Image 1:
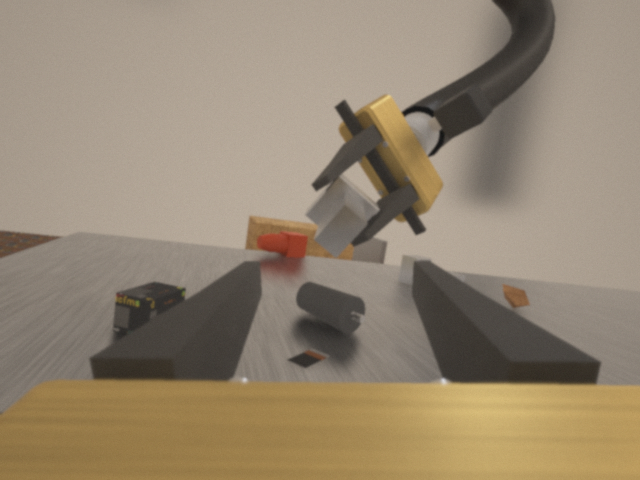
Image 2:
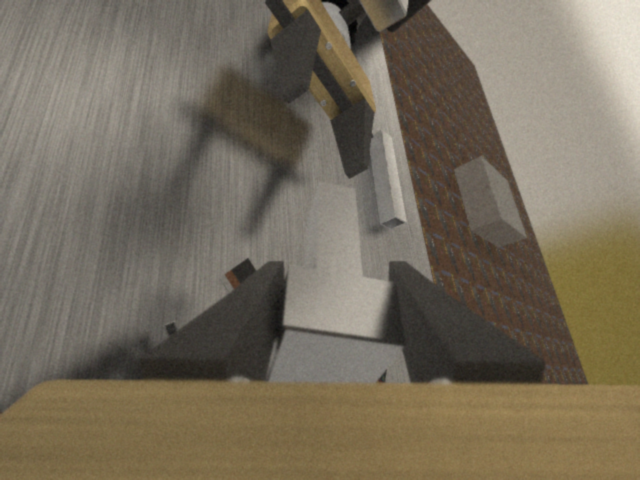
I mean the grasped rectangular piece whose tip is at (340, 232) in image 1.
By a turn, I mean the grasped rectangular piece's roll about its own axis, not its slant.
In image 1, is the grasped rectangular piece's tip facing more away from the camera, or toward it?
Toward
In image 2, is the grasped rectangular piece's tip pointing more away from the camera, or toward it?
Away
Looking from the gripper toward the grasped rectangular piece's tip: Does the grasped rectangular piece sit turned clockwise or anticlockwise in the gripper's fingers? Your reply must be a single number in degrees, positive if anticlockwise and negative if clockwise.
-15.4
